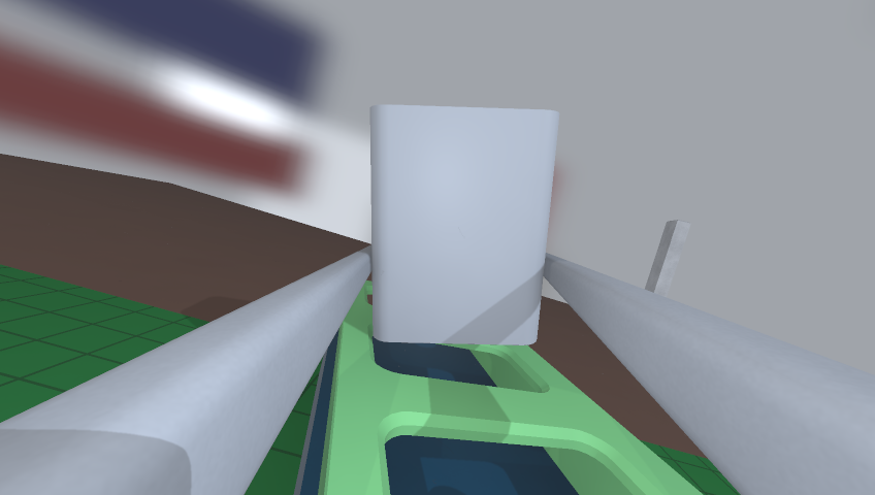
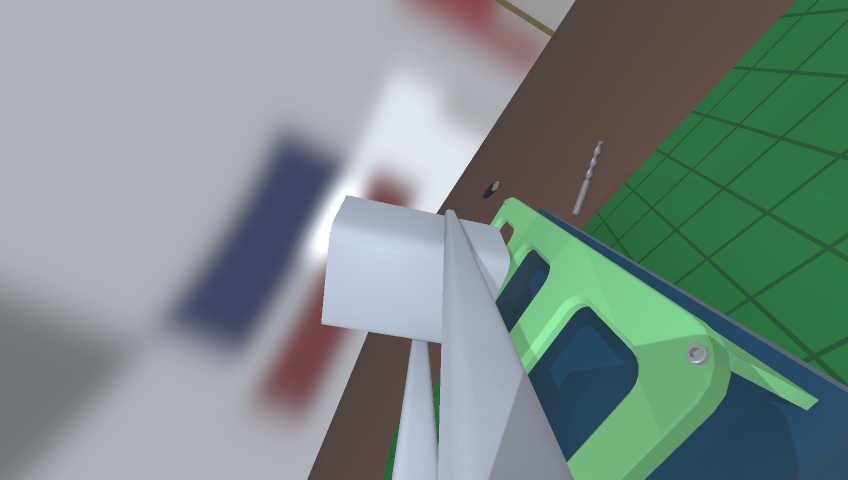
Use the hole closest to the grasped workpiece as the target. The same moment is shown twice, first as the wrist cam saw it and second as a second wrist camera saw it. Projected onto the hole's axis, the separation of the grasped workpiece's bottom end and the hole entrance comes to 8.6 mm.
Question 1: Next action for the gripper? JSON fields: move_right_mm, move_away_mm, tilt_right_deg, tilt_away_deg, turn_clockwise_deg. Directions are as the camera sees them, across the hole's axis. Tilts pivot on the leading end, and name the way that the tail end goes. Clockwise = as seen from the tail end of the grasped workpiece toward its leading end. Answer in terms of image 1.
{"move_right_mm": 3.9, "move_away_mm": -9.5, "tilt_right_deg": 12, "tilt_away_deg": 10, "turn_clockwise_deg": -13}
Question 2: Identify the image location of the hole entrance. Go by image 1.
[454, 353]
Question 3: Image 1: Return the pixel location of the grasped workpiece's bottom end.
[453, 321]
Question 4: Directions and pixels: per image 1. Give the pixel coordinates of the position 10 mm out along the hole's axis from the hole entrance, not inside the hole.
[462, 328]
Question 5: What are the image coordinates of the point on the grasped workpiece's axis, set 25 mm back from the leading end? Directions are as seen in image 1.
[455, 259]
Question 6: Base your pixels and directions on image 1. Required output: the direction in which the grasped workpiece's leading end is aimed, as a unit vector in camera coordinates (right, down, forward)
[-0.03, 0.98, 0.21]
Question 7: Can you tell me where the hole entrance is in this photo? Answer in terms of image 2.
[502, 304]
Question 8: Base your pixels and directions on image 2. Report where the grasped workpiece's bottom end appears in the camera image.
[483, 287]
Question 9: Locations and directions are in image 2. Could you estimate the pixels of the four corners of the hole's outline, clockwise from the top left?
[525, 241], [551, 269], [476, 376], [467, 330]
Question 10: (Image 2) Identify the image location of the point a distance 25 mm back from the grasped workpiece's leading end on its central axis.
[435, 278]
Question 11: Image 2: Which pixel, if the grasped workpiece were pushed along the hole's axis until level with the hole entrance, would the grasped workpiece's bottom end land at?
[497, 294]
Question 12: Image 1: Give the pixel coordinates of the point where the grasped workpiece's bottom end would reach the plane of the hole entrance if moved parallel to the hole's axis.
[447, 342]
